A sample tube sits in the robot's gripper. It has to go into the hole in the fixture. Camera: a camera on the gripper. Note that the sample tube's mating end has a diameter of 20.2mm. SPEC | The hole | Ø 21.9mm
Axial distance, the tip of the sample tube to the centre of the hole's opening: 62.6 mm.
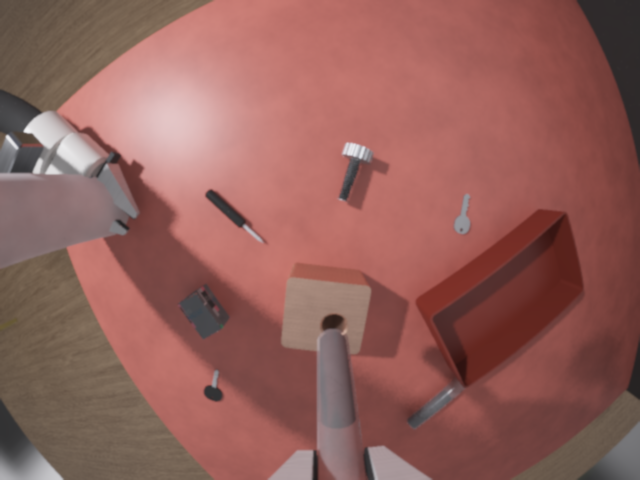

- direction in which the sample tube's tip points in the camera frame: [-0.01, -0.34, 0.94]
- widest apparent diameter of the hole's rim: 25 px
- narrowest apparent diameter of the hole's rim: 22 px
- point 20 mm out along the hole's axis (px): [335, 336]

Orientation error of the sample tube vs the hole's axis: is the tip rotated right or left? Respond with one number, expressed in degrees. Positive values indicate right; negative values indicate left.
1

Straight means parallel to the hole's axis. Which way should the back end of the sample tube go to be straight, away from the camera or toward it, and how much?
Toward the camera, 11 degrees.

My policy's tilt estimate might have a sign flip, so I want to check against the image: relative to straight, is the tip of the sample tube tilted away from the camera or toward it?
The tip is tilted toward the camera.
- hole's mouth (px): [334, 325]
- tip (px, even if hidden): [332, 339]

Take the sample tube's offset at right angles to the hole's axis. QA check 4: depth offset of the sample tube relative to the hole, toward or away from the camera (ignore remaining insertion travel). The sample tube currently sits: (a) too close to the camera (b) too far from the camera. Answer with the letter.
a

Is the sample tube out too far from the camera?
No
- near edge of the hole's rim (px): [332, 314]
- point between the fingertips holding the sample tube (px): [340, 455]
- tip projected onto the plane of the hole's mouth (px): [329, 304]
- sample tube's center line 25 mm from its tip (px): [334, 366]
